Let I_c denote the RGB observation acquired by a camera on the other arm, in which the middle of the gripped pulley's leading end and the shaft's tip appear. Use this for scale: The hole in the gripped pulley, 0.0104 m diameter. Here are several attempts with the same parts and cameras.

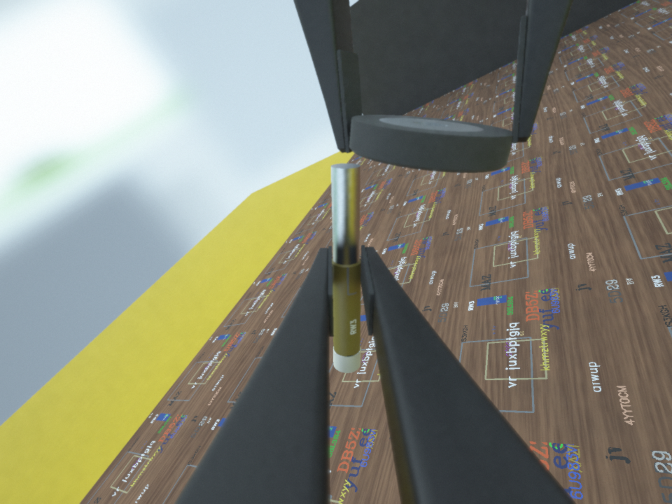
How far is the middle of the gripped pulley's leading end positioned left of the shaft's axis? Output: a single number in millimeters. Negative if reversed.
-24
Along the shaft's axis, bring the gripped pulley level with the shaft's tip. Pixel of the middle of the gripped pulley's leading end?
(423, 165)
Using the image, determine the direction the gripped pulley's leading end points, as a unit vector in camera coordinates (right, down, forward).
[-0.07, 0.90, 0.43]
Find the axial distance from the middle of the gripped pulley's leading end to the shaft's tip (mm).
3 mm

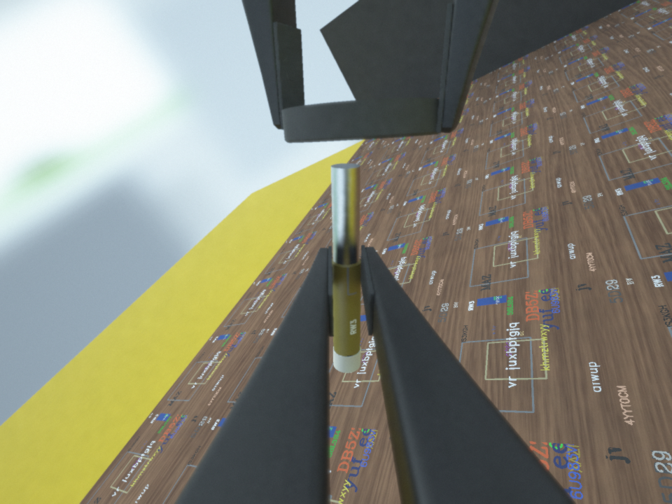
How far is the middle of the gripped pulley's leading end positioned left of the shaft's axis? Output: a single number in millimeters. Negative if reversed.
-5
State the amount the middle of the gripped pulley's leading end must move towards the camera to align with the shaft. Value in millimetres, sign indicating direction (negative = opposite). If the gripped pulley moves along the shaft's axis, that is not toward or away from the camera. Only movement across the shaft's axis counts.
0
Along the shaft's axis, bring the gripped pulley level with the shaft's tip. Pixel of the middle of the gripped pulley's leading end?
(361, 165)
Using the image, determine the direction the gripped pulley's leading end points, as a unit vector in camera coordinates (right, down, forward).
[0.06, 0.95, 0.31]
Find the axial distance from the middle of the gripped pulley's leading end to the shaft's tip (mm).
8 mm

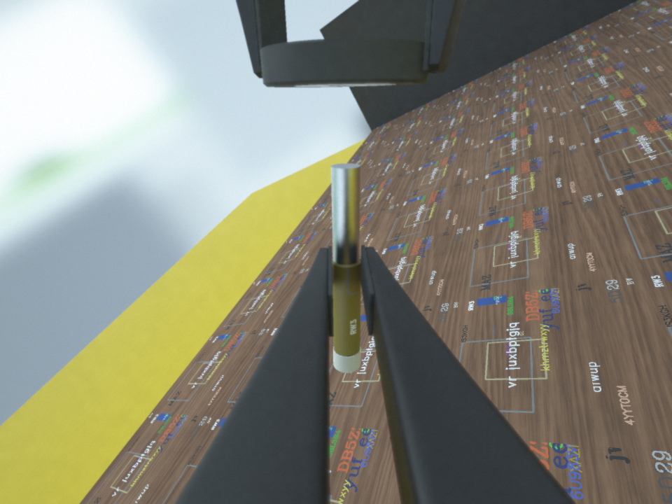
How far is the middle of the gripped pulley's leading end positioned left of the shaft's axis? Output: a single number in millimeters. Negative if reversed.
0
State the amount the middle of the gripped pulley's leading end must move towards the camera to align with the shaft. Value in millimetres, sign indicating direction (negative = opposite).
0
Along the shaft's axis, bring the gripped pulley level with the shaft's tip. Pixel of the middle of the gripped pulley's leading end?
(345, 165)
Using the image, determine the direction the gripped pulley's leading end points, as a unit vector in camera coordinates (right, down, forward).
[0.02, 0.92, 0.40]
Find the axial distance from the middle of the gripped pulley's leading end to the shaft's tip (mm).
23 mm

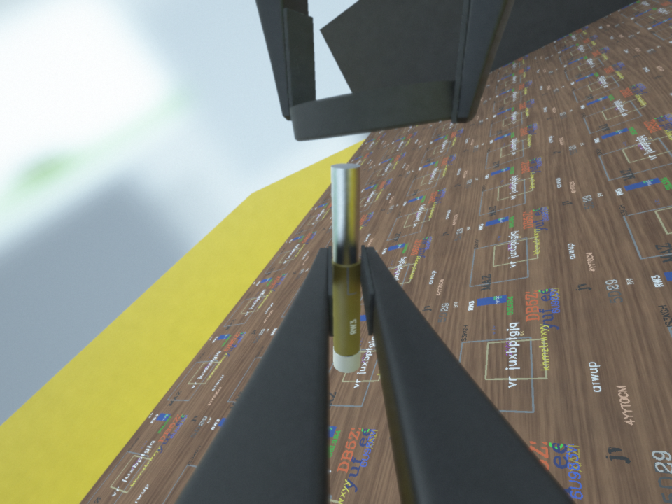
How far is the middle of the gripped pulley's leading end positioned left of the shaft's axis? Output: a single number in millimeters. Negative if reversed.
-9
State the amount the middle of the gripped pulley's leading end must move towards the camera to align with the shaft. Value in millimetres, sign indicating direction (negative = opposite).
-4
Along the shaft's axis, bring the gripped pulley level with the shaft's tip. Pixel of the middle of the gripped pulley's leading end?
(373, 167)
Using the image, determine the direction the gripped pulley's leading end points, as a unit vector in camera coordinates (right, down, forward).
[0.14, 0.94, 0.32]
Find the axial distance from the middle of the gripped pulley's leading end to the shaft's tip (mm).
11 mm
